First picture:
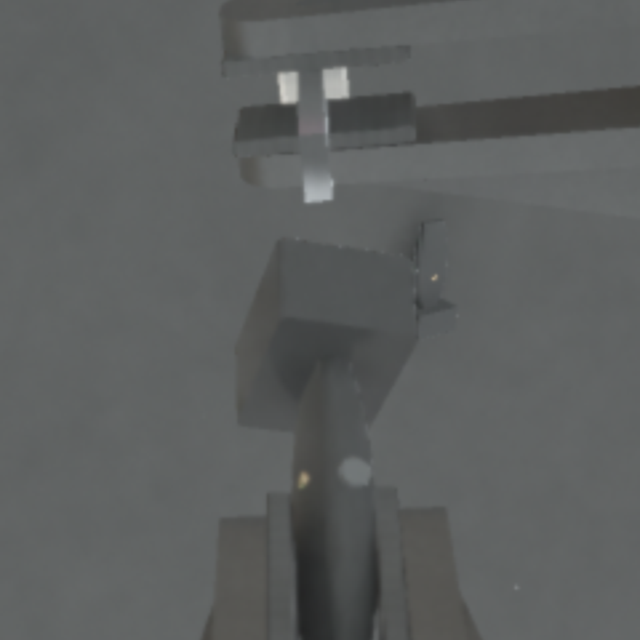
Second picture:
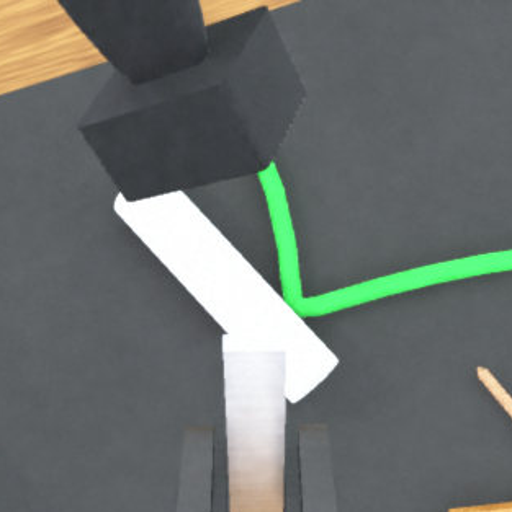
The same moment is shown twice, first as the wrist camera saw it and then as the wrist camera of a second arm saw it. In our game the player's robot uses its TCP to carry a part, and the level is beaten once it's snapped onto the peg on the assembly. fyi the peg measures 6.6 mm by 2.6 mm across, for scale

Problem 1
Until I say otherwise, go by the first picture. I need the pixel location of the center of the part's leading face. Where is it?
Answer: (320, 303)

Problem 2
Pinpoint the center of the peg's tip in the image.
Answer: (315, 167)

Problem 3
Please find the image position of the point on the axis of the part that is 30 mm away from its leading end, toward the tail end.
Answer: (337, 620)

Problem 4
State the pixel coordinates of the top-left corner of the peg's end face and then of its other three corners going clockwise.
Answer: (298, 135), (325, 132), (332, 199), (305, 202)

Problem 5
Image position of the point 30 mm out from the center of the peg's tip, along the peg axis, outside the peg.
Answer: (322, 312)

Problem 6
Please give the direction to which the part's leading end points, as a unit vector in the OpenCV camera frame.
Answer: [-0.04, -0.89, 0.45]

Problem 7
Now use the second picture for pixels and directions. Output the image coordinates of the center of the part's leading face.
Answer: (216, 149)

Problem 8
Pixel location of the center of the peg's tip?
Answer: (254, 342)

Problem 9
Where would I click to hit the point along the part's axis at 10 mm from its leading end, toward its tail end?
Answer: (158, 46)

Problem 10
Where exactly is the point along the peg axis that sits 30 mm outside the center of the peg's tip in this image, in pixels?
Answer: (251, 56)

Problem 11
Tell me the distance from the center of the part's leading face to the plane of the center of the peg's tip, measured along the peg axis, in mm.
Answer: 22 mm

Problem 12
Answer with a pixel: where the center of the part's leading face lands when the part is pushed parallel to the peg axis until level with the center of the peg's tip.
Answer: (224, 341)

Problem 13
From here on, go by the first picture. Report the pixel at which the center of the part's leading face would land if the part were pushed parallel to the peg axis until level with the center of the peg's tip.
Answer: (315, 200)

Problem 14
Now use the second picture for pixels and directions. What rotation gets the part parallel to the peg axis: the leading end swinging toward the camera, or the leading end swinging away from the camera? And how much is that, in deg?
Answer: away, 2 deg

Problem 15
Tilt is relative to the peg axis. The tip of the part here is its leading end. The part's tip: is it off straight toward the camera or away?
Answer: Toward, by 2°.

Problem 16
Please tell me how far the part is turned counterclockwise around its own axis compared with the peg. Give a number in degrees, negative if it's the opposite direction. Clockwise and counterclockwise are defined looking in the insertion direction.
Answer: -21

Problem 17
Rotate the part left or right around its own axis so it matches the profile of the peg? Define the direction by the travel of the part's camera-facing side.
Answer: right

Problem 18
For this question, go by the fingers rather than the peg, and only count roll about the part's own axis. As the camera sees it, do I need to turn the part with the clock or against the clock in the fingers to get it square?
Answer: against

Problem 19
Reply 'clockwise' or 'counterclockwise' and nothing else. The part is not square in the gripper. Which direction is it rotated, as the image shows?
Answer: clockwise

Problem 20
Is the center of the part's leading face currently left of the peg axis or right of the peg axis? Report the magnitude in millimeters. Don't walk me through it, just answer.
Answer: left, 3 mm

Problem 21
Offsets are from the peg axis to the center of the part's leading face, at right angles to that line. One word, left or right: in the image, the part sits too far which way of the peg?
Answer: left

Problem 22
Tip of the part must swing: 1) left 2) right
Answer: 1

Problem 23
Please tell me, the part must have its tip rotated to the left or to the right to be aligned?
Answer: To the left.

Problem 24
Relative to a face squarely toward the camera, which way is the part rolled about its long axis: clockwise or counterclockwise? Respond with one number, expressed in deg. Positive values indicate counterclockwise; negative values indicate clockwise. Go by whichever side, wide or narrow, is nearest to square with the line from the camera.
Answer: -36
